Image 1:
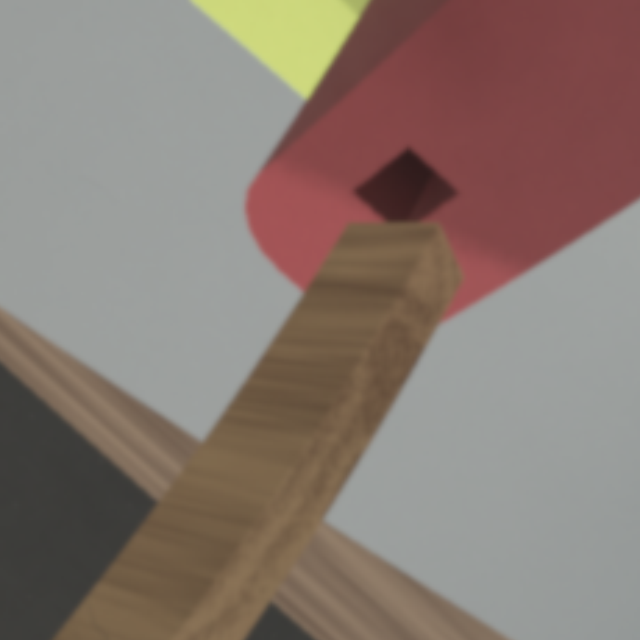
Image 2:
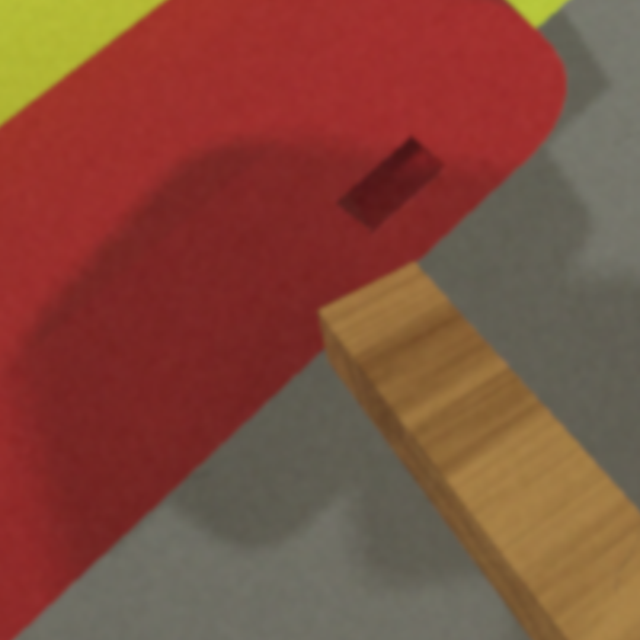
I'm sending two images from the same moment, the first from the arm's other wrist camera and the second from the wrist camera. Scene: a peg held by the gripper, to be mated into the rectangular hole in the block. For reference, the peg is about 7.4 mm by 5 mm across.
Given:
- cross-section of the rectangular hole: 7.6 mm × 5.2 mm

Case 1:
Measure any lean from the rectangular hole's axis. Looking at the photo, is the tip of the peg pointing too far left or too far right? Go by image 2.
It's pointing too far left.
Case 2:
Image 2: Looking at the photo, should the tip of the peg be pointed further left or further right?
It should be pointed further right.
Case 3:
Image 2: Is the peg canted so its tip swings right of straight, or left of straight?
Left
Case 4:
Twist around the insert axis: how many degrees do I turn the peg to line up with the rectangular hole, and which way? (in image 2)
29.2°, counterclockwise
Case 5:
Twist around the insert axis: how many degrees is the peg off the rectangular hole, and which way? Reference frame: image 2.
29.2°, clockwise
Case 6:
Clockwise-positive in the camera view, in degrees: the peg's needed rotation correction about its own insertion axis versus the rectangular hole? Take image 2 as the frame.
-29.2°
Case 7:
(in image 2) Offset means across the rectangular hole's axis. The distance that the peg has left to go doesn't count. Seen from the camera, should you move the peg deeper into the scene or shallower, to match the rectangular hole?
Shallower
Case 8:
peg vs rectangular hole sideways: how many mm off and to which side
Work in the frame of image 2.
6 mm, left
